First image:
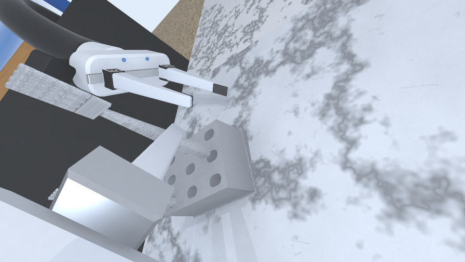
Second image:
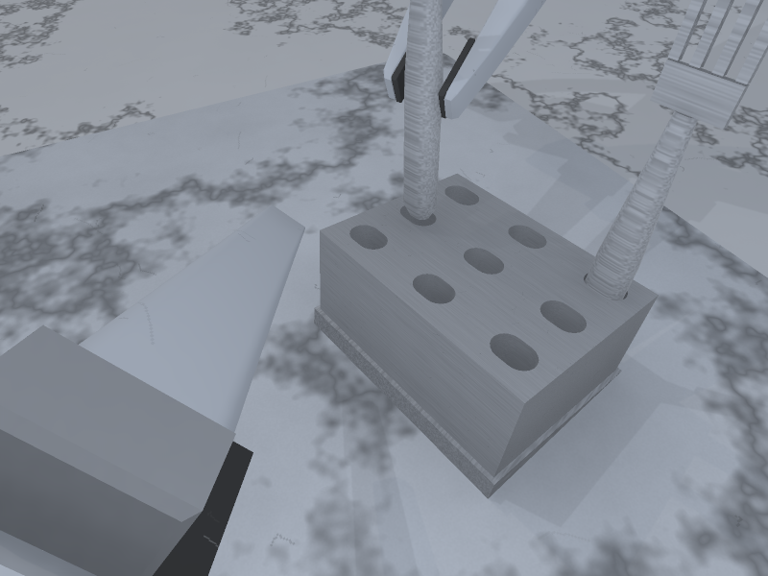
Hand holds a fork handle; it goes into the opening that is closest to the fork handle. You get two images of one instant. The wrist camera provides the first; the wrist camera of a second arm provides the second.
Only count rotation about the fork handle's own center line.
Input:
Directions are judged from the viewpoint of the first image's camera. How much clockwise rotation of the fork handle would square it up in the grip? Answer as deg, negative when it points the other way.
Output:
-25.1
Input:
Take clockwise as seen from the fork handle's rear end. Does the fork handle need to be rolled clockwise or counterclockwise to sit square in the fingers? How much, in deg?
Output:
Counterclockwise, 25.1 deg
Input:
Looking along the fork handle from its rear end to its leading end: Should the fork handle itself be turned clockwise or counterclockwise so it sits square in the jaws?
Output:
Counterclockwise
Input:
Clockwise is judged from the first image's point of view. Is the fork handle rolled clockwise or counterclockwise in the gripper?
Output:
Clockwise
